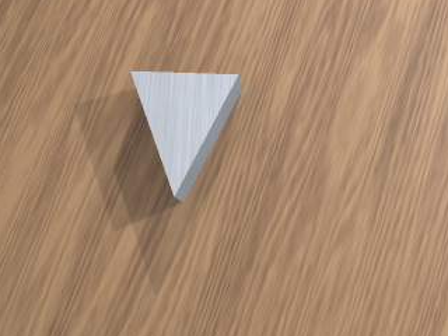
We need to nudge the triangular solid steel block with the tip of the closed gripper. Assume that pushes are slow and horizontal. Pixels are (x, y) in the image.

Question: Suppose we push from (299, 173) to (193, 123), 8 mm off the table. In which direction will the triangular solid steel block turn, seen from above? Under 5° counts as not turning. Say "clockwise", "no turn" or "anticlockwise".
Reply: no turn

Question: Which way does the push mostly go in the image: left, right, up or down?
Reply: left
